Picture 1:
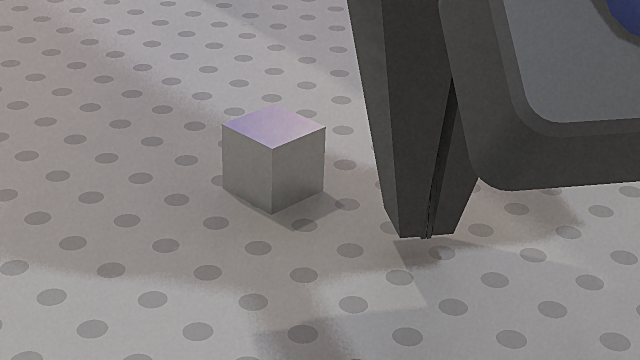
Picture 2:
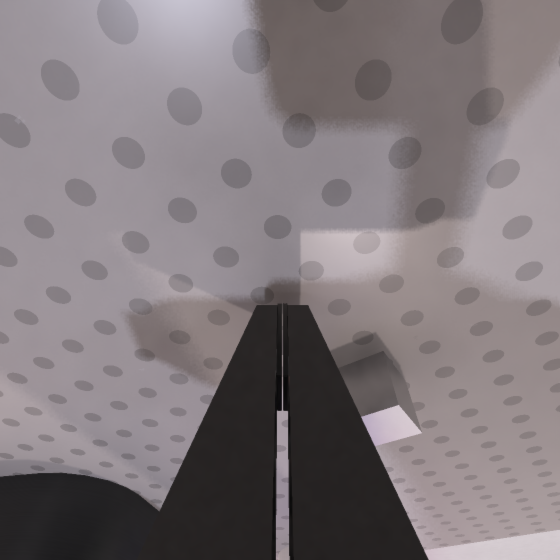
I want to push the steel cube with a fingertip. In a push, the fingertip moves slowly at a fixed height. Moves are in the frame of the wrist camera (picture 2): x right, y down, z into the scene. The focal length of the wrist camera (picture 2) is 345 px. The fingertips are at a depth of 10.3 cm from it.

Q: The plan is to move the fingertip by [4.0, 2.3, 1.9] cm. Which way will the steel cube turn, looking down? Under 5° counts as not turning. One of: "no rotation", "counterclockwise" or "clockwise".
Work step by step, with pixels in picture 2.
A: The push goes from [282, 321] to [394, 381].
In picture 2, it goes mostly right.
The center of mass is at [374, 400]. Projected to the push's height, it's at [372, 391].
The push's line passes above the center of mass.
Pushing right, above the center of mass, turns it clockwise.
Answer: clockwise
